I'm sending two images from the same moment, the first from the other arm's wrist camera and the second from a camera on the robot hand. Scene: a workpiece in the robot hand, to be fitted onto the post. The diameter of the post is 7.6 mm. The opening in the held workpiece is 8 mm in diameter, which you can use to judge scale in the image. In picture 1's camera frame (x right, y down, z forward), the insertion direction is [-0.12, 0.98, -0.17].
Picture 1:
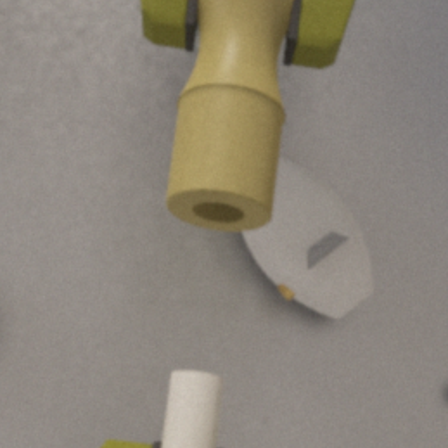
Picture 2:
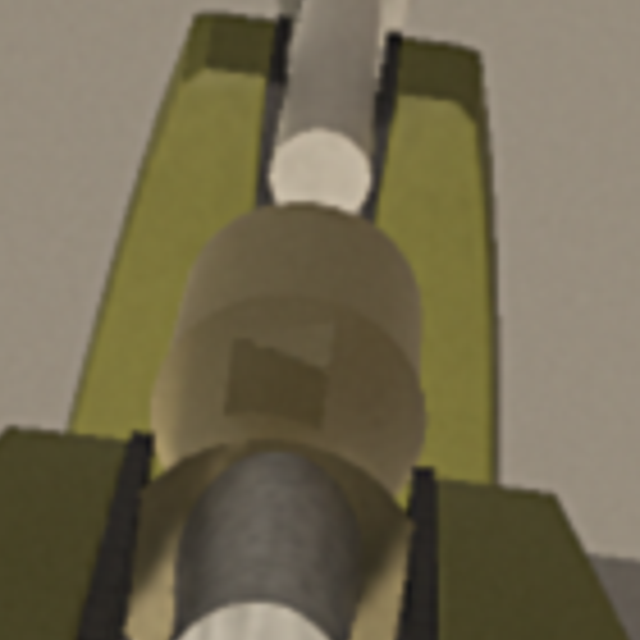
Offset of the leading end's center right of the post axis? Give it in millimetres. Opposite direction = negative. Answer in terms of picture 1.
0.0
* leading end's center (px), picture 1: (218,212)
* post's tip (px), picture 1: (197,376)
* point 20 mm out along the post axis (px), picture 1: (214,244)
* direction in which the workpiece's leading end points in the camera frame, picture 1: [-0.12, 0.98, -0.17]
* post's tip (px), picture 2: (320,177)
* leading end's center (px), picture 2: (303,310)
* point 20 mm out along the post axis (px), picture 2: (306,280)
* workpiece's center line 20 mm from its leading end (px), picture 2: (285,449)
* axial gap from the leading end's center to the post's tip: 25.0 mm
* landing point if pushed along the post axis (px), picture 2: (320,177)
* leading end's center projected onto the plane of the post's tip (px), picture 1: (197,376)

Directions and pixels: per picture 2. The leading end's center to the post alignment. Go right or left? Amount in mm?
0.0 mm

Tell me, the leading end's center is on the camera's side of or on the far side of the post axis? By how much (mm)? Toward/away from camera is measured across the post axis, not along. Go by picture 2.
0.0 mm
